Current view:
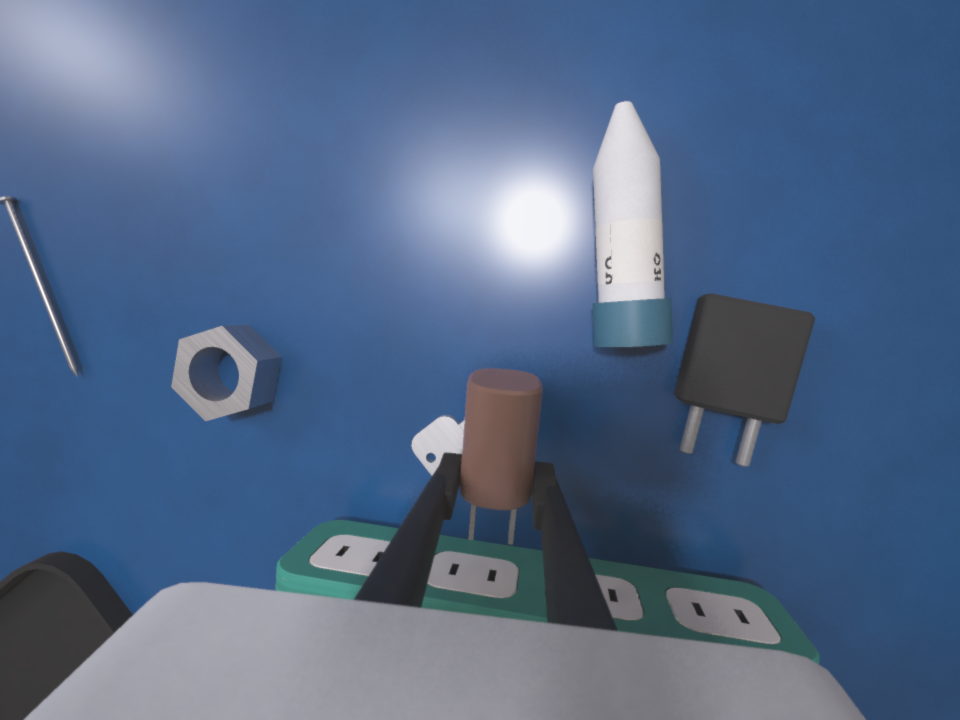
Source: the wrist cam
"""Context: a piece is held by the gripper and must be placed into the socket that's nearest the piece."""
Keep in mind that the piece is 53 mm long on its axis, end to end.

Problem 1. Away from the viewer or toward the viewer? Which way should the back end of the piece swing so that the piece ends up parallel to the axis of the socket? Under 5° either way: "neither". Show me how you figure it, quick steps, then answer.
If it were straight, the piece would be seen about 65° from end-on
It's seen about 58° from end-on
Its back end leans 65 - 58 = 7° toward the viewer, so its tip points away from the viewer
Final answer: away

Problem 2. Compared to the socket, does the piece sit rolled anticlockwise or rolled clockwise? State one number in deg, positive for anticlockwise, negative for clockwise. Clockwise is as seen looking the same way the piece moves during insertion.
5

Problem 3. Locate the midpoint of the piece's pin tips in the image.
(491, 537)

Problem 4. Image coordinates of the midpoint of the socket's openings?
(472, 572)

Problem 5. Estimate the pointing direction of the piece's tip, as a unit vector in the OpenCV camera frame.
[-0.08, 0.97, 0.22]

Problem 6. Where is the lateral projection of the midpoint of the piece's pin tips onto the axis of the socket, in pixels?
(476, 535)

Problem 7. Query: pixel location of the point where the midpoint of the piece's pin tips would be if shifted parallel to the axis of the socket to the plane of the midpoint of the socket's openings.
(487, 574)
